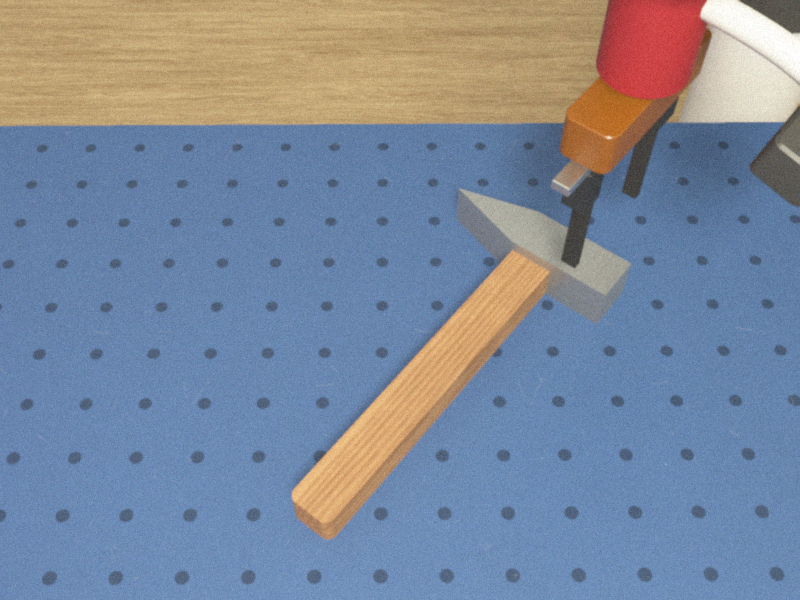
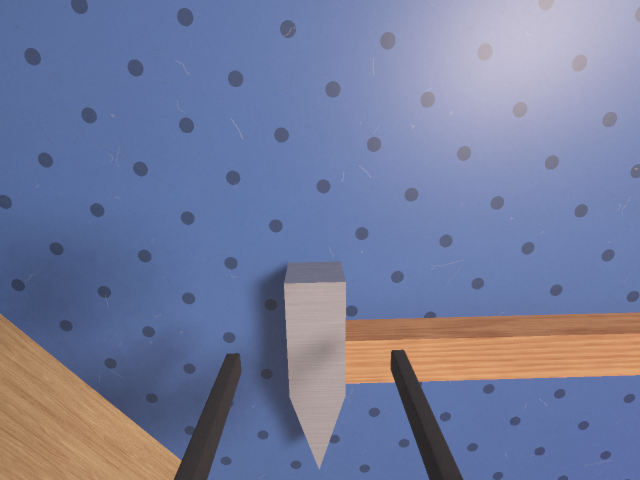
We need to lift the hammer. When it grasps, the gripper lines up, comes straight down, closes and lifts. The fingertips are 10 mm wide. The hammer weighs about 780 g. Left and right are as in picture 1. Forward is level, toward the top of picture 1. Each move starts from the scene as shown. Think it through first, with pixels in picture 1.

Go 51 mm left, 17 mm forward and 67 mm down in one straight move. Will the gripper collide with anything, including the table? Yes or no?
Path of the gripper's tip: (600, 227) to (501, 274)
Height above the table: 65 mm to -2 mm
After 55 mm, a finger hits the hammer at (510, 293).
Answer: Yes

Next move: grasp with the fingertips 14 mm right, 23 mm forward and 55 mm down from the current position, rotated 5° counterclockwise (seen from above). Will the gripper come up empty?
Open fingertips: (581, 286) and (623, 224)
Their height above the table: 10 mm
Way in: a finger hits the hammer at (578, 269).
Answer: Yes

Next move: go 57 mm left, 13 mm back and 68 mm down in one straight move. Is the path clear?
Path of the gripper's tip: (600, 227) to (495, 311)
Height above the table: 65 mm to -3 mm
After 46 mm, a finger hits the hammer at (579, 240).
Answer: No.

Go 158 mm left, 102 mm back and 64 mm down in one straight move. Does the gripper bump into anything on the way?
Path of the gripper's tip: (600, 227) to (330, 435)
Height above the table: 65 mm to 2 mm
After 133 mm, a finger hits the hammer at (391, 407).
Answer: Yes.
